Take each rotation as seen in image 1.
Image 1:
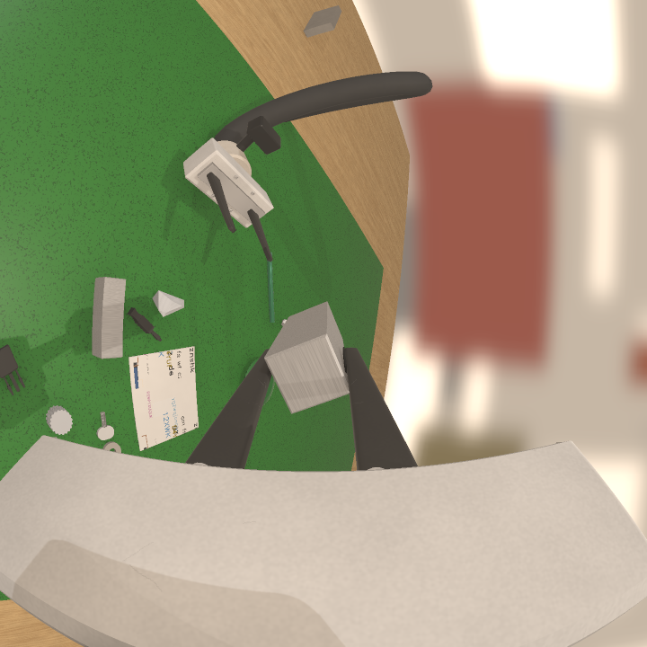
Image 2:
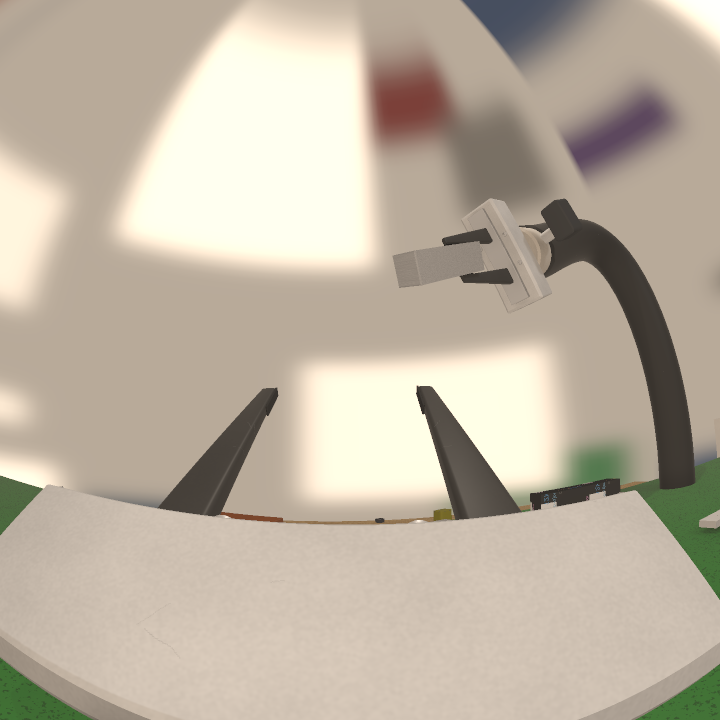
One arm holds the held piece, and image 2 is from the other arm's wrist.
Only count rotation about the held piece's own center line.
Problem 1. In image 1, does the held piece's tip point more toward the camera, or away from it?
away

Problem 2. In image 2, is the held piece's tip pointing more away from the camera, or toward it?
toward

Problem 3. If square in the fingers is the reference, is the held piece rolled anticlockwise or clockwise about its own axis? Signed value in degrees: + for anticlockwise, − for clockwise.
+21
